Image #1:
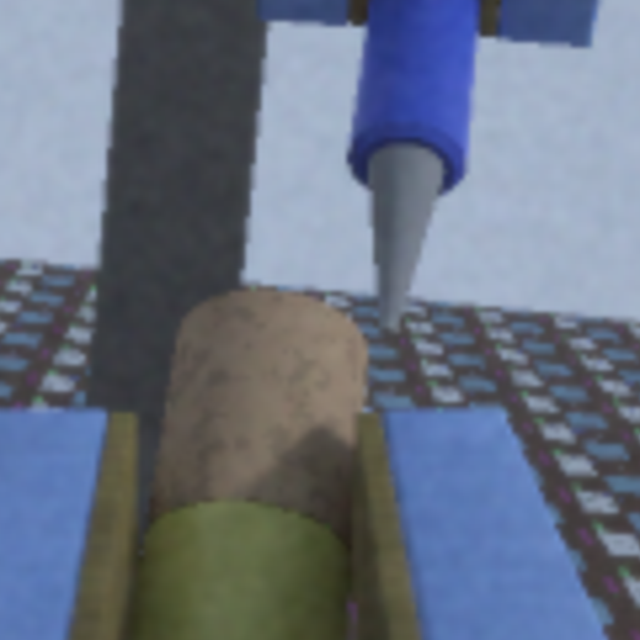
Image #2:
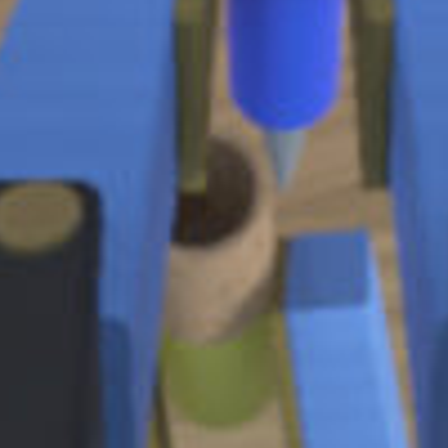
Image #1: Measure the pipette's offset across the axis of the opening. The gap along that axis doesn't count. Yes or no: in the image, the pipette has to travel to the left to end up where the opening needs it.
Yes
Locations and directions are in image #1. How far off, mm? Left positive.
-9.4 mm
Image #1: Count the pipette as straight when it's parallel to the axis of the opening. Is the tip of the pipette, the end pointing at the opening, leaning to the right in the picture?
No
